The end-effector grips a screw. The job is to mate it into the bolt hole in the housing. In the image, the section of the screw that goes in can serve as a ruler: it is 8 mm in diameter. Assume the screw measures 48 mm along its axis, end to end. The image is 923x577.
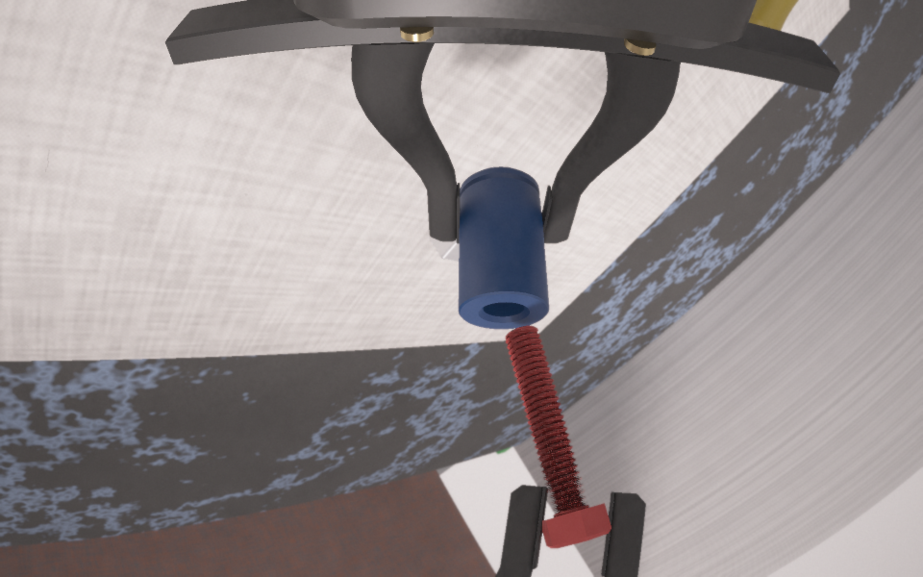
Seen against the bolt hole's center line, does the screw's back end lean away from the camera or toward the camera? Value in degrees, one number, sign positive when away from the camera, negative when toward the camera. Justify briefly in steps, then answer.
If it were straight, the screw would be seen about 69° from end-on
It's seen about 69° from end-on
Its back end leans 69 - 69 = 0°
So: 0
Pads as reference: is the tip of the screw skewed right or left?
Left
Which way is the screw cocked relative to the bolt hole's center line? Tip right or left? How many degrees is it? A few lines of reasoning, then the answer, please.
Tip at [521, 332]
30 mm back along its center line: [557, 460]
If it were straight, that would be at [525, 465]
The difference has a component of 32.3 px right
At about 4.77 px/mm, that's 32.3 / 4.77 = 6.8 mm
Its back end leans asin(6.8 / 30) = 13° that way, so its tip points left
So: Left, 13°
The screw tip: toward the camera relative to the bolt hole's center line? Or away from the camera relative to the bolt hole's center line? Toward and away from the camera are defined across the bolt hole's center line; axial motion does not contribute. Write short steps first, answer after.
Tip at [521, 332], bolt hole at [503, 313]
Gap along the axis ≈ 3.1 mm
Pushed straight in, it lands at [520, 320]
Its miss has a component of 7.7 px away from the camera
Scale that way ≈ 1.74 px/mm
Offset = 7.7 / 1.74 = 4.4 mm
So: Away
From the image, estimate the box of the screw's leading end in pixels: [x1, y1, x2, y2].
[504, 325, 537, 340]
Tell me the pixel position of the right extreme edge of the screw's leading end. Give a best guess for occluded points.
[537, 328]
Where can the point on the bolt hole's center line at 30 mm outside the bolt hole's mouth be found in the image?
[506, 448]
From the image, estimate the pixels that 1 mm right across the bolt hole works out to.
4.5
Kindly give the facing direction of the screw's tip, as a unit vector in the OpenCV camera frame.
[-0.22, -0.86, 0.46]
